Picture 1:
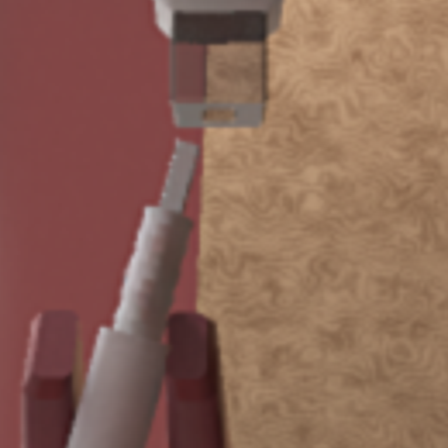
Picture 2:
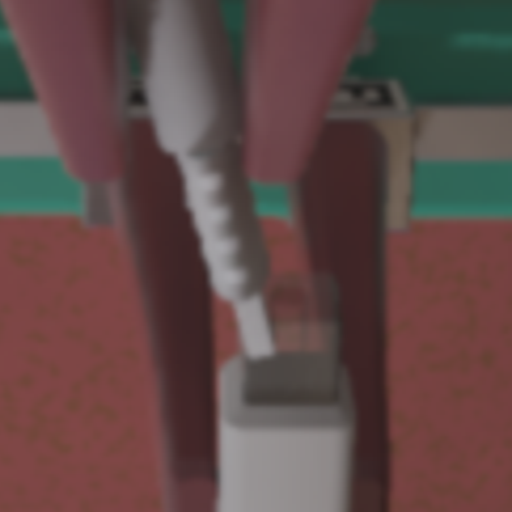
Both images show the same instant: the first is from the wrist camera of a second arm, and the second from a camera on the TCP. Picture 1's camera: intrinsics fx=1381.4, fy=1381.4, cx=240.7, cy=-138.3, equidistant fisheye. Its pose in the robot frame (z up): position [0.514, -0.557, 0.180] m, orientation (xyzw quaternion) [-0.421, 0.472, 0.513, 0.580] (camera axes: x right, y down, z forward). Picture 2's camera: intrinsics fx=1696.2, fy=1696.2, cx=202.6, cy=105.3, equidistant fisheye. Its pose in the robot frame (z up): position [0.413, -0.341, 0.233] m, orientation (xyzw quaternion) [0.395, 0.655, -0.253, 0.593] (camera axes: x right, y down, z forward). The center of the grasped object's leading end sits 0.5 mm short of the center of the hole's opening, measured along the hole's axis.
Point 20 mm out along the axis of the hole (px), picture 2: (298, 61)
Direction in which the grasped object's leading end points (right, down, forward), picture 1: [0.25, -0.90, 0.36]
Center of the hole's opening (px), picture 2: (290, 294)
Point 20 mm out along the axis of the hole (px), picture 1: (219, 351)
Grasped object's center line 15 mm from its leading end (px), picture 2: (214, 169)
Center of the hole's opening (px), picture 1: (219, 115)
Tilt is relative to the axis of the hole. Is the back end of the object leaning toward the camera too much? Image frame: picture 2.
Yes
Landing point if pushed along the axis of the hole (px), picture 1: (189, 141)
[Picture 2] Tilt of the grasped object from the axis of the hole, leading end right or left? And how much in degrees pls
14.6° right
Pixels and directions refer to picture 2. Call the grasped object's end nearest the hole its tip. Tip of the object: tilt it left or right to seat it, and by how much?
Left by 14.6°
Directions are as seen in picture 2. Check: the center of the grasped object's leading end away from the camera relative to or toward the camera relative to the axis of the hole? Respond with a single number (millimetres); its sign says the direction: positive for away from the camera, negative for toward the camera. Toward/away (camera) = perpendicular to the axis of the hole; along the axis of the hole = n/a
-10.5
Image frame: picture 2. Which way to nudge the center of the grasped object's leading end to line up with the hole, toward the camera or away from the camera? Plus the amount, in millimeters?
10.5 mm away
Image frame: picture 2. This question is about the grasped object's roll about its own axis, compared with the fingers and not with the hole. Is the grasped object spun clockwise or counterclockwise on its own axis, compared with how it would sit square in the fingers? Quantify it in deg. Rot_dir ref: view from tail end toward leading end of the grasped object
Unclear from this view: somewhere between 17.0° clockwise and 22.0° counterclockwise. A closer look or another angle would help.
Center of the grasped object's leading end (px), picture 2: (261, 344)
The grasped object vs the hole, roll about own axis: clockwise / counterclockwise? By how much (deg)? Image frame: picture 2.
Can't tell exactly from this view: somewhere between 22.0° clockwise and 18.0° counterclockwise. A closer look or another angle would help.
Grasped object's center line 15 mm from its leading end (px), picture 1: (146, 302)
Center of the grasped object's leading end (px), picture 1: (189, 146)
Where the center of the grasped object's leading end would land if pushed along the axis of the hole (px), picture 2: (261, 349)
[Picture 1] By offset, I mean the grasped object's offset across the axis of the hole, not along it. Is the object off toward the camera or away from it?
away
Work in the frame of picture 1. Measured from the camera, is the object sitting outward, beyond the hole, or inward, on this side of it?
Outward
